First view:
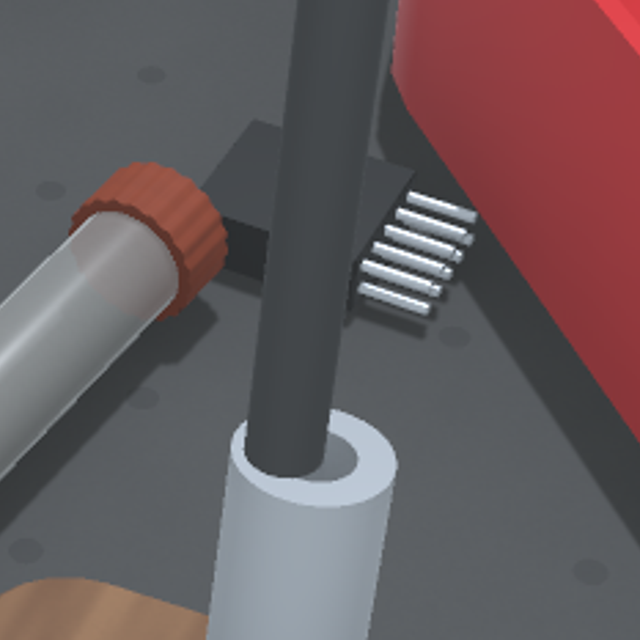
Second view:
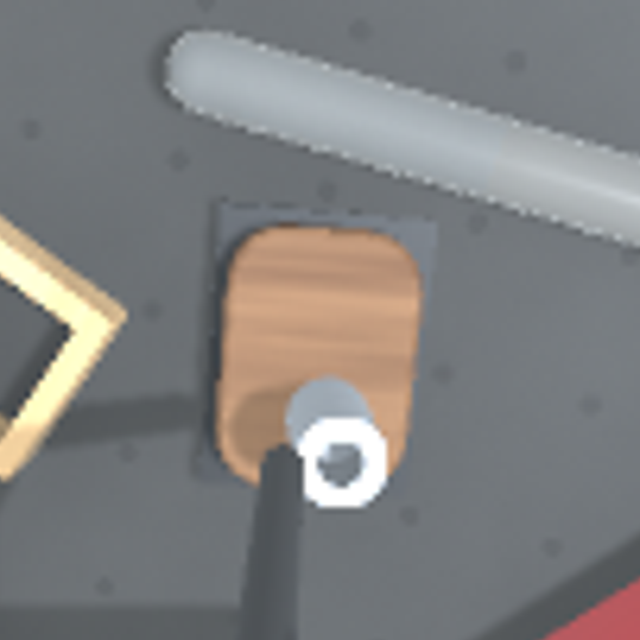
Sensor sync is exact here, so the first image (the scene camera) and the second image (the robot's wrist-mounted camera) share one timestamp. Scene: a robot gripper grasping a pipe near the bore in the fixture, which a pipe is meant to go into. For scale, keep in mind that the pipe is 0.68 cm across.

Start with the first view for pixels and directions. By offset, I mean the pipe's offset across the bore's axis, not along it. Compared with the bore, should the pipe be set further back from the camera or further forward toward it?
Further back
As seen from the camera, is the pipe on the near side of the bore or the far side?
near
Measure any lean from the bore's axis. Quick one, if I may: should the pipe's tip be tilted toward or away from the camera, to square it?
Toward
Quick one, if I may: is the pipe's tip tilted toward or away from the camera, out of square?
Away
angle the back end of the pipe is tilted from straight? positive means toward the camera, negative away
+4°
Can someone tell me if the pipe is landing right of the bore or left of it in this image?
It's landing left of it.
